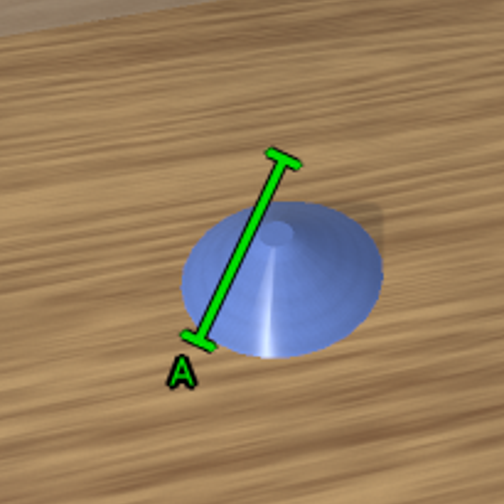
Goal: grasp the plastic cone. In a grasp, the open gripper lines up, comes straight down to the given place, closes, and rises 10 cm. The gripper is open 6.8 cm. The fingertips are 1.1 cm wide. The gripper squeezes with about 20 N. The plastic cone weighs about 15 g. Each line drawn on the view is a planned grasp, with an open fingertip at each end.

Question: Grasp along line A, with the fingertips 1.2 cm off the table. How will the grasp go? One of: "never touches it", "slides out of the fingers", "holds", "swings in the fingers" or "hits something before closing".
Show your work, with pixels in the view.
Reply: Open fingertips: (198, 340) and (283, 158)
Way in: clear.
The fingers overlap it by 0.5 cm from their tips.
They meet a corner or a slope.
That's too steep for friction to hold.
Answer: slides out of the fingers
